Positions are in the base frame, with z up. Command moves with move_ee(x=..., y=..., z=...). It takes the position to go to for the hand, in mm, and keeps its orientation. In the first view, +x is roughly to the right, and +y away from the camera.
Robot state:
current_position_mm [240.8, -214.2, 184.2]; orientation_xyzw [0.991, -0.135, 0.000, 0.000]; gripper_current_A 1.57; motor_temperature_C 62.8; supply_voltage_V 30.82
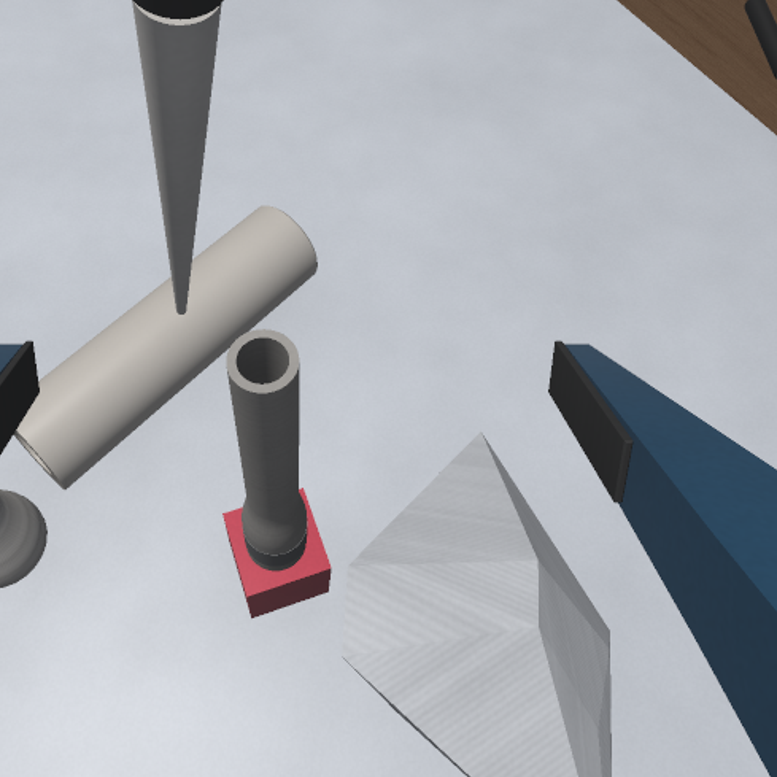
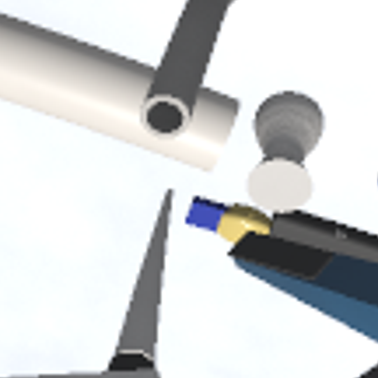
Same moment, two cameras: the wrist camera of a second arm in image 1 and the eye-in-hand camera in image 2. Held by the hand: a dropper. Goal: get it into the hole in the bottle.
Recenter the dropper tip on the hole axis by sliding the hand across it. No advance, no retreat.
move_ee(x=251.1, y=-215.6, z=184.2)
